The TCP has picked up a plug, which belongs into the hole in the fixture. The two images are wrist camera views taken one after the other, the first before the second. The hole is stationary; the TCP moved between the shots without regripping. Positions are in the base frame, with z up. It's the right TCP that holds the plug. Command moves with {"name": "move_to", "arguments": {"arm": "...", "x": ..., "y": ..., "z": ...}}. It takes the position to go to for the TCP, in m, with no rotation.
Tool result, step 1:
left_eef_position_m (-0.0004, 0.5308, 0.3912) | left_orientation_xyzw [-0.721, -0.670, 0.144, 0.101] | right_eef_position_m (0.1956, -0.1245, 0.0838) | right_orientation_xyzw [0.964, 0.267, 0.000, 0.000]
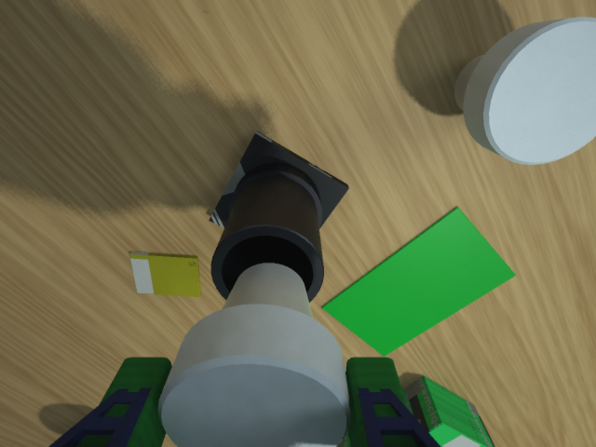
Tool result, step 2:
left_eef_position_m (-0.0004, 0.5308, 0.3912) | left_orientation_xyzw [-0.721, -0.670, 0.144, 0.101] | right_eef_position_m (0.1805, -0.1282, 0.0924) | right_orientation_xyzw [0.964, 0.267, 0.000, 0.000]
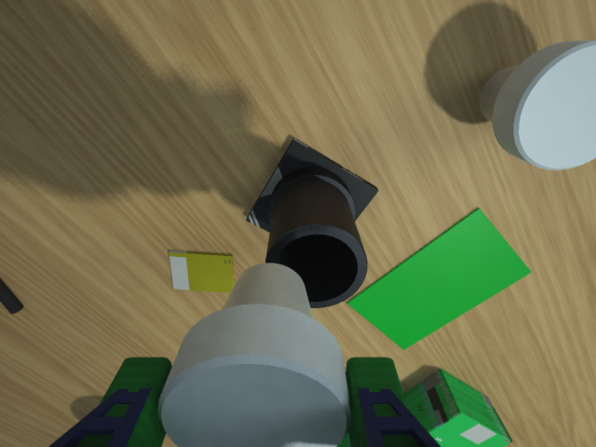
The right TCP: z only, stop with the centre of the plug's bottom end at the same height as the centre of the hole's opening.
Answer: {"name": "move_to", "arguments": {"arm": "right", "x": 0.1805, "y": -0.1282, "z": 0.0824}}
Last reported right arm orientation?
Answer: [0.964, 0.267, 0.000, 0.000]
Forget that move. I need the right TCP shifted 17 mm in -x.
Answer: {"name": "move_to", "arguments": {"arm": "right", "x": 0.1635, "y": -0.1282, "z": 0.0924}}
